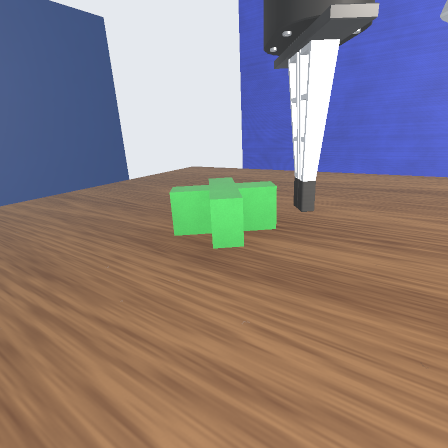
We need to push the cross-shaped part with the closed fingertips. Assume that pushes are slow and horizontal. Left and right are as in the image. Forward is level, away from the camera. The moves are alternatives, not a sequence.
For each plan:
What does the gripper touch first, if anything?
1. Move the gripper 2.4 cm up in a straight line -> Nothing
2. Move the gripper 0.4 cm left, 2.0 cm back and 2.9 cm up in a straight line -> Nothing
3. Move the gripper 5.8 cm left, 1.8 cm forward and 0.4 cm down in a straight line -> The cross-shaped part
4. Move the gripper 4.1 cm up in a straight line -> Nothing
